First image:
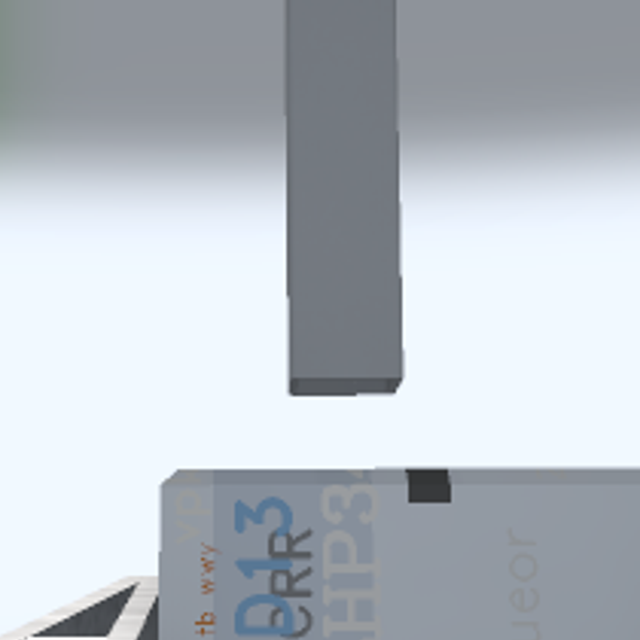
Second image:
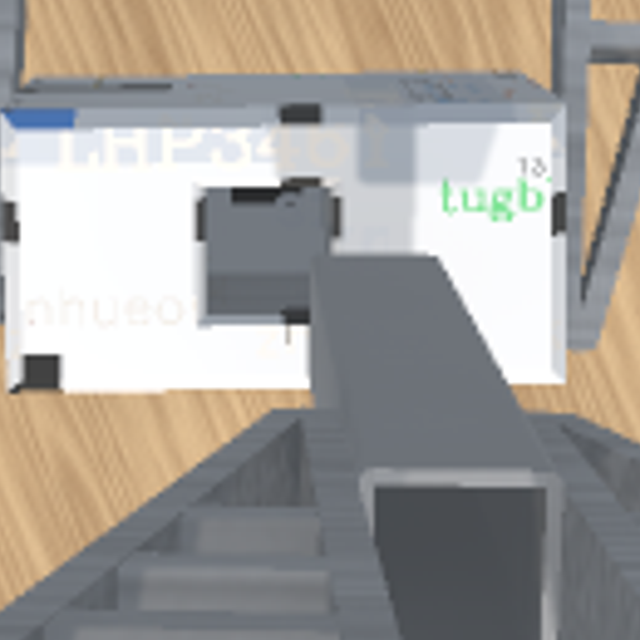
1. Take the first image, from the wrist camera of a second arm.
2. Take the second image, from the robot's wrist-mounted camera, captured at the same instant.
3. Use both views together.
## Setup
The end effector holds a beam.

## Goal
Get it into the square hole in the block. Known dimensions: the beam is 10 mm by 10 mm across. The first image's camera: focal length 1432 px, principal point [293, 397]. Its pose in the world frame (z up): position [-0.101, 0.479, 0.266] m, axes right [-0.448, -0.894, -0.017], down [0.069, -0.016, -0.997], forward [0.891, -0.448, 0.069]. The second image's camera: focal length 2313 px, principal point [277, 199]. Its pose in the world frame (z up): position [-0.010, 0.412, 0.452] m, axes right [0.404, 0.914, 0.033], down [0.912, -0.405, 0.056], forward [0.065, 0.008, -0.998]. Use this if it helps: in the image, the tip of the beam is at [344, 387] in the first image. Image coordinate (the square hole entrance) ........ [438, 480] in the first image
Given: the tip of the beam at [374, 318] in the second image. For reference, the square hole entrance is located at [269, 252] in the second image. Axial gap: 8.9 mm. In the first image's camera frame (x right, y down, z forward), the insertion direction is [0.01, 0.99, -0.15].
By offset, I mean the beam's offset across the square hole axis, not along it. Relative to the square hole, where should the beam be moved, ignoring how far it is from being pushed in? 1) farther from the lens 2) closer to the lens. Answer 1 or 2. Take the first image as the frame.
2
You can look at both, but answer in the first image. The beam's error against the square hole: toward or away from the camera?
Away
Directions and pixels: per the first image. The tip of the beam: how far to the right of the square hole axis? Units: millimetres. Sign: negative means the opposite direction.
-8
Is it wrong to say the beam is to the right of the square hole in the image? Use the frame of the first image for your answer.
Yes
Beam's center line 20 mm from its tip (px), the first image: [340, 174]
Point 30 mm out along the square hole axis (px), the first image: [430, 151]
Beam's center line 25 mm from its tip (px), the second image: [398, 390]
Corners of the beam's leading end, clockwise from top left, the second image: [310, 252], [441, 255], [437, 383], [307, 380]
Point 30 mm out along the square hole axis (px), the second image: [277, 324]
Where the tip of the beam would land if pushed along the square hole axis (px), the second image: [367, 297]
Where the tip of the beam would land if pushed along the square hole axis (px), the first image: [345, 484]
